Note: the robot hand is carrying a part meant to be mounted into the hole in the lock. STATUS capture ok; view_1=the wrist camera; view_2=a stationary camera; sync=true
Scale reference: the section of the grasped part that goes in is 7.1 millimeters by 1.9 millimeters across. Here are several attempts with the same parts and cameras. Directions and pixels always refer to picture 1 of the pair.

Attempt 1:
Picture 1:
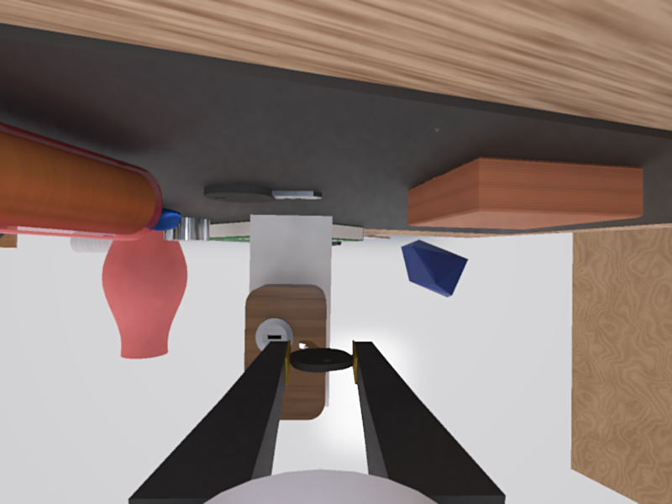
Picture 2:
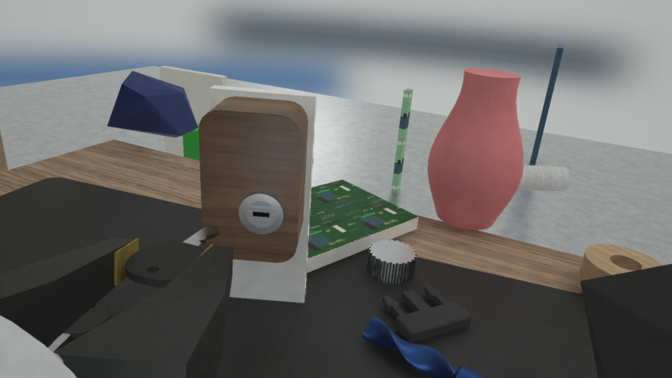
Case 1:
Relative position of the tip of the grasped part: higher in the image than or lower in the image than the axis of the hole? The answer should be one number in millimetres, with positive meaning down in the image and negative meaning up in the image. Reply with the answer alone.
0
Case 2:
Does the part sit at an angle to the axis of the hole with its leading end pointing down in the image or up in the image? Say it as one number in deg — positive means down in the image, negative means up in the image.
-2
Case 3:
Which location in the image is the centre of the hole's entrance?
(274, 337)
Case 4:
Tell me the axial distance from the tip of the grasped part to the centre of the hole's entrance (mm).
15

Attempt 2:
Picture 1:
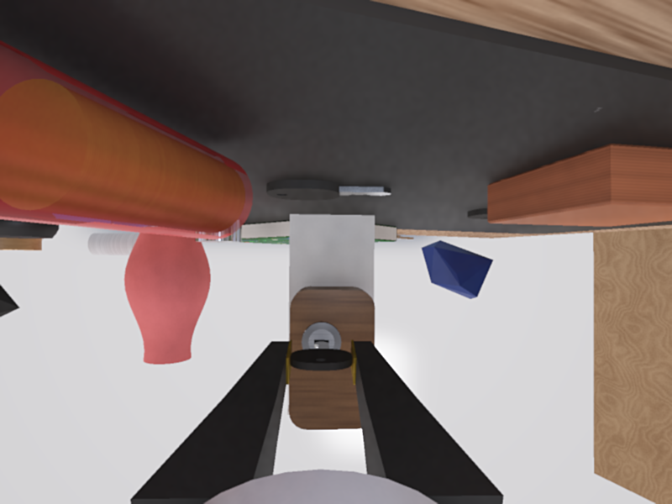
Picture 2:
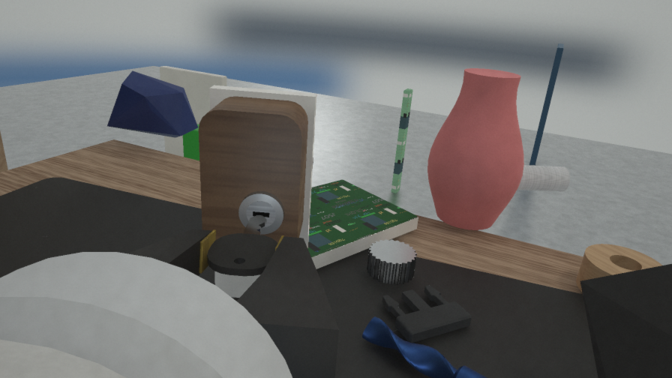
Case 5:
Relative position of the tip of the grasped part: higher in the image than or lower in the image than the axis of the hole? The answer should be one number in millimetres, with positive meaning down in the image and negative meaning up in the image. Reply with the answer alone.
0
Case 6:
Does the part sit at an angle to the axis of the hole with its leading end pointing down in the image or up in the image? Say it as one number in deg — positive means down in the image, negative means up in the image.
0
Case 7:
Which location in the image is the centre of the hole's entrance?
(321, 342)
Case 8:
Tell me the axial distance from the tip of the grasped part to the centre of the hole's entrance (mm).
3

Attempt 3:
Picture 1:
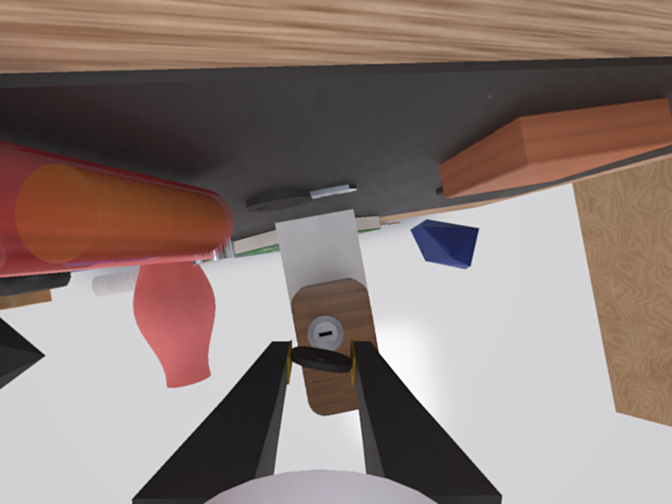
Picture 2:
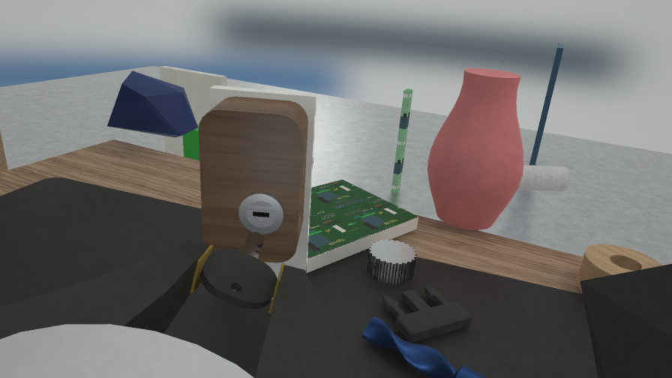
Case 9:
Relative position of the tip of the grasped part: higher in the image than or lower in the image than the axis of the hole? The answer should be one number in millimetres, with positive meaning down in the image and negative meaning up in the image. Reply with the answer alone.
+1
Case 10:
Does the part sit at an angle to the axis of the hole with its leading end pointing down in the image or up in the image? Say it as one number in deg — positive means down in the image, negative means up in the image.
0
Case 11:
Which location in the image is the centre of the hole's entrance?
(325, 333)
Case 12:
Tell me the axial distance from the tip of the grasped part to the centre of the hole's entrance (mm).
20

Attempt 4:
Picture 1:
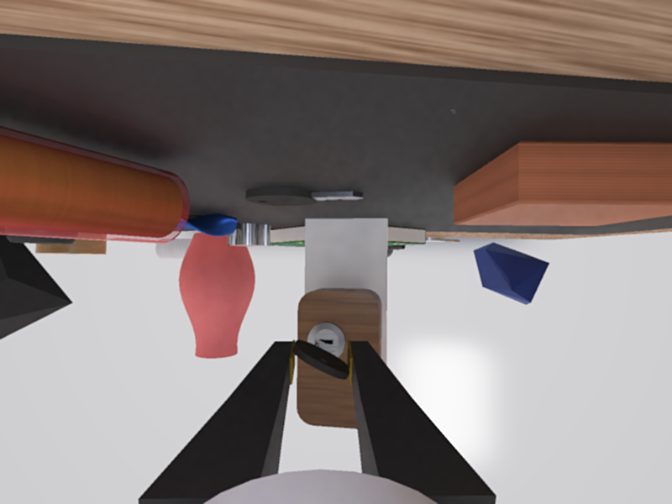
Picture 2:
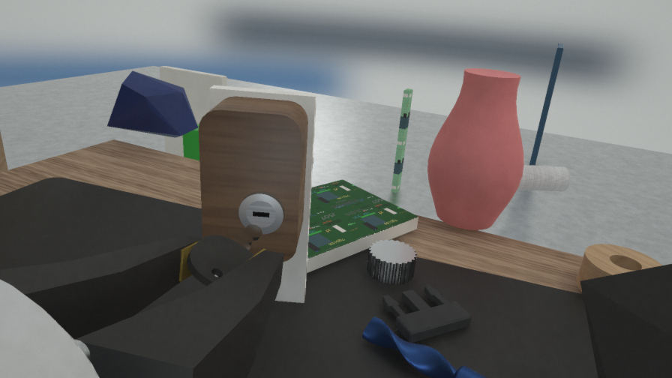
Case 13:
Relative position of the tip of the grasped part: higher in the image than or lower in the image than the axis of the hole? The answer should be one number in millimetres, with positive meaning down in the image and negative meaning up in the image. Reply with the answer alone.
-1
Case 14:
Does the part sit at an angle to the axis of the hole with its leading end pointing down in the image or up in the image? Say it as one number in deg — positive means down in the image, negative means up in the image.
0
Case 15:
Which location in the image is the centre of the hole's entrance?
(326, 341)
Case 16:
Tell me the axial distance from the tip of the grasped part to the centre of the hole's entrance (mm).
10
